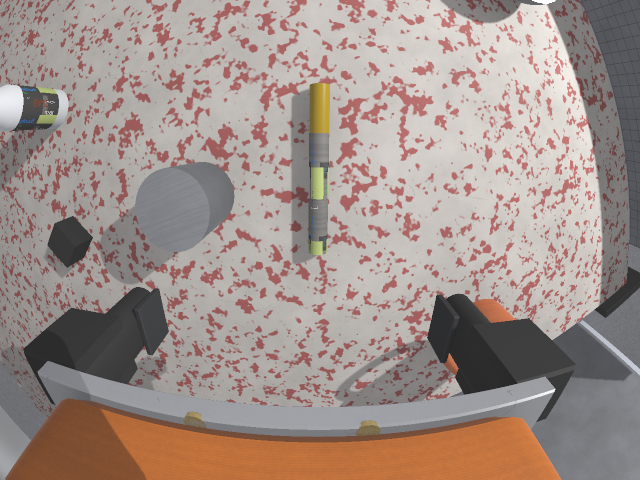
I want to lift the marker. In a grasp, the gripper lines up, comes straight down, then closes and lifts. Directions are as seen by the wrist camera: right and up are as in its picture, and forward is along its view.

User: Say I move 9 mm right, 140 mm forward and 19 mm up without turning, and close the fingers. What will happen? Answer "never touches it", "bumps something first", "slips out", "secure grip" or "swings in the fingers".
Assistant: never touches it

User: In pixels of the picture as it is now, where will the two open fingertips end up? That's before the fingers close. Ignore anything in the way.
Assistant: (257, 251) and (381, 253)

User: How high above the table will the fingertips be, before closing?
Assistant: 20 mm
